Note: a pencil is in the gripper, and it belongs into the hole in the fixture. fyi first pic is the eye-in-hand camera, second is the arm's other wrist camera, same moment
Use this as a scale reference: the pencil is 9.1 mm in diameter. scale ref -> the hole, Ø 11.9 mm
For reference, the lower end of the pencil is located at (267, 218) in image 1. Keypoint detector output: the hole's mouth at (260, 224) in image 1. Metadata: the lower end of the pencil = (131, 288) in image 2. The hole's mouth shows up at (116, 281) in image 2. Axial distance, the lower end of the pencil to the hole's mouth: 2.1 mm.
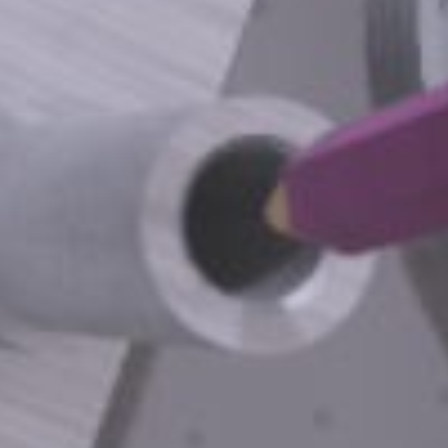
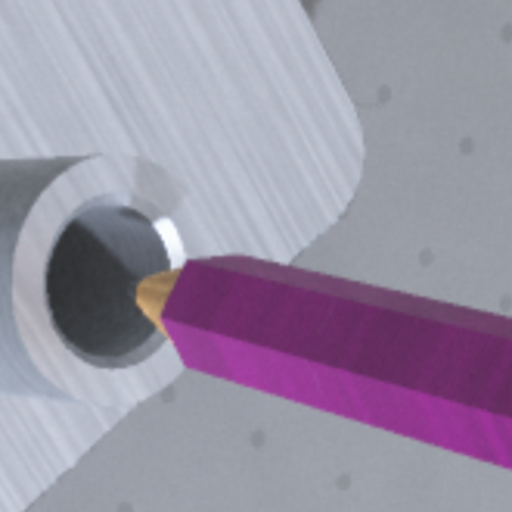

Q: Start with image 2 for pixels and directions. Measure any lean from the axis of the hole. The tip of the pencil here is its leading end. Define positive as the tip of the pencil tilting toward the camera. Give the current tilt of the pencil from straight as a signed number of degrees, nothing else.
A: -4
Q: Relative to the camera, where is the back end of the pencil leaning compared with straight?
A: Toward the camera
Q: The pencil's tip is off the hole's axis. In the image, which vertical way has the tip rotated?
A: Up
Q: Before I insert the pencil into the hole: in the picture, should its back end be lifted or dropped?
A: Lifted
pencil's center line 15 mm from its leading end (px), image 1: (355, 187)
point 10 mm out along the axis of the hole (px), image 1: (318, 223)
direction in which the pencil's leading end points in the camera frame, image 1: [-0.24, 0.26, 0.93]
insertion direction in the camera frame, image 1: [-0.24, 0.13, 0.96]
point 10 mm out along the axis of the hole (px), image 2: (191, 283)
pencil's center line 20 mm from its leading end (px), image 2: (273, 327)
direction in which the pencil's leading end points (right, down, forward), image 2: [-0.41, -0.30, 0.86]
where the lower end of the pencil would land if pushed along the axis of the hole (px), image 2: (117, 288)
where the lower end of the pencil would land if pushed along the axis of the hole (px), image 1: (256, 218)
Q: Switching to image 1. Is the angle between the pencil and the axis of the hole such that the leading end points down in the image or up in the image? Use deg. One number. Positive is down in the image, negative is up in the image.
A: 8
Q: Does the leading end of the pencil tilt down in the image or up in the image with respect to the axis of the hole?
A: down
